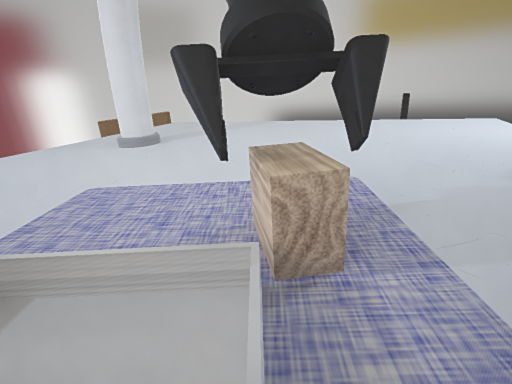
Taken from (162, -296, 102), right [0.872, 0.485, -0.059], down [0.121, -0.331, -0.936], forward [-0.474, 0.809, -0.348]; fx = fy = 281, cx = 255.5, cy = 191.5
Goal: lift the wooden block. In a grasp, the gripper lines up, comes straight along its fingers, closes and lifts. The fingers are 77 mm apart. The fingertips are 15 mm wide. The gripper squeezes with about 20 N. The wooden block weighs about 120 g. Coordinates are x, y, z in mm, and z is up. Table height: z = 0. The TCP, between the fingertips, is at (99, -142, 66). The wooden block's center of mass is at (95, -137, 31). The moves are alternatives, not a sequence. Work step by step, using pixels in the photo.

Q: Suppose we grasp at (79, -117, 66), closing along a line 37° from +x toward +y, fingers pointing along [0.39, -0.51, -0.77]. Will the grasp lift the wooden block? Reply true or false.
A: Open fingertips: (224, 146) and (332, 137)
Their height above the table: 66 mm
Way in: clear.
The fingers overlap it by 1 mm from their tips.
They meet a corner or a slope.
That's too steep for friction to hold.
Answer: false

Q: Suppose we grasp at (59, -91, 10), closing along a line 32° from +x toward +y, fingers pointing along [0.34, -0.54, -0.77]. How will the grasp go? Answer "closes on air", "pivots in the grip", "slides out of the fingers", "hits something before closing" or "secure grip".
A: Open fingertips: (230, 202) and (317, 195)
Their height above the table: 10 mm
Way in: clear.
Between the pads: nothing. They close 15 mm to the side of it.
Answer: closes on air

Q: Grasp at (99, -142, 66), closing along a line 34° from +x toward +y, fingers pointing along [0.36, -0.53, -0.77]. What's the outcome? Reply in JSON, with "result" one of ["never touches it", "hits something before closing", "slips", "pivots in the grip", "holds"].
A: Open fingertips: (227, 155) and (355, 145)
Their height above the table: 66 mm
Way in: clear.
The fingers overlap it by 1 mm from their tips.
They meet a corner or a slope.
That's too steep for friction to hold.
Answer: {"result": "slips"}

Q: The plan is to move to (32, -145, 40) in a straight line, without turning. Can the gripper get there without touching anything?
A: Path of the gripper's tip: (292, 150) to (206, 182)
Height above the table: 66 mm to 40 mm
After 24 mm, a finger hits the wooden block at (321, 152).
Answer: No.

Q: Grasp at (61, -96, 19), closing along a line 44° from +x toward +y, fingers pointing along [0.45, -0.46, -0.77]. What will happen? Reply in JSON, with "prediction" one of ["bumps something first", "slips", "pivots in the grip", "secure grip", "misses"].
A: Open fingertips: (227, 197) and (314, 184)
Their height above the table: 19 mm
Way in: clear.
Between the pads: nothing. They close 8 mm to the side of it.
Answer: {"prediction": "misses"}

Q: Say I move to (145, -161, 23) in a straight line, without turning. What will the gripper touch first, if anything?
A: Path of the gripper's tip: (292, 150) to (364, 244)
Height above the table: 66 mm to 23 mm
After 43 mm, a finger hits the wooden block at (262, 186).
Answer: The wooden block
